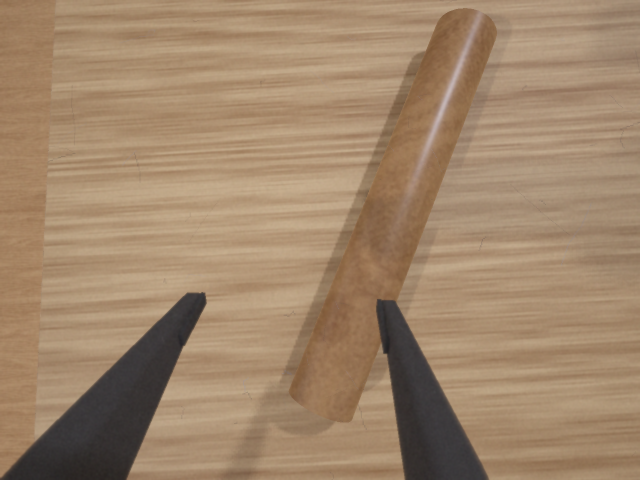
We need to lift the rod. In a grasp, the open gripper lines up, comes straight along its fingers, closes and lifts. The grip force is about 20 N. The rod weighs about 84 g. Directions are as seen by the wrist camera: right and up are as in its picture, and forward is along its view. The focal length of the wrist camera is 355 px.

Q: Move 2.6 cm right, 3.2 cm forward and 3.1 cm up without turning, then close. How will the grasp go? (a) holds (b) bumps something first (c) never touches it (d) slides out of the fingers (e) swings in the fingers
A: c
